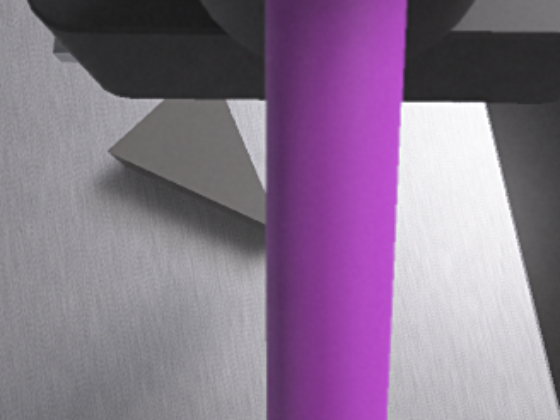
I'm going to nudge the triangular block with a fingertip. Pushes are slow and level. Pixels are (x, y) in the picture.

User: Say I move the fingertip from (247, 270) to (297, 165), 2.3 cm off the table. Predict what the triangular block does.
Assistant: It slides, and turns counterclockwise by about 40° (seen from above).
